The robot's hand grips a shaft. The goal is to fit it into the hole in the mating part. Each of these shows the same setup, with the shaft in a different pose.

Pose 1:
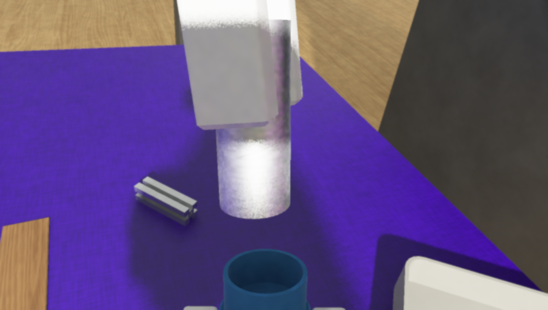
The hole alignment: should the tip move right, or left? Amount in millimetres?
Right, 3.1 mm
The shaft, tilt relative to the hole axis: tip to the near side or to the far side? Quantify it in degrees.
Far side, 1°
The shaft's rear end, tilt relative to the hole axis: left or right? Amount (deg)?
Left, 1°
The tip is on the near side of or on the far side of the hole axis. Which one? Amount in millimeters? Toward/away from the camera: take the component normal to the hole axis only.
Far side, 0.8 mm
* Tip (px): [255, 202]

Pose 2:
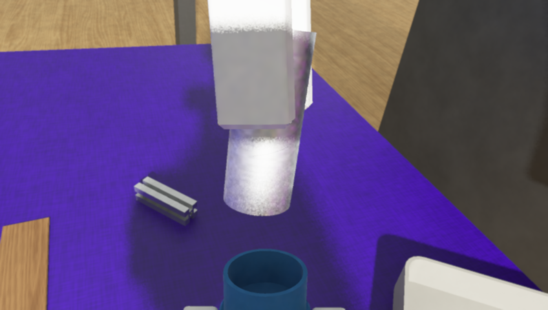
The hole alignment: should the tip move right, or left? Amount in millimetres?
Right, 2.6 mm
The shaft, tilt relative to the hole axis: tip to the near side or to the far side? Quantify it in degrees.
Far side, 3°
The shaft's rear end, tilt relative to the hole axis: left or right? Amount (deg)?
Right, 6°
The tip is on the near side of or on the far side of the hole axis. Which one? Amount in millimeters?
Far side, 5.4 mm
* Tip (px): [256, 199]
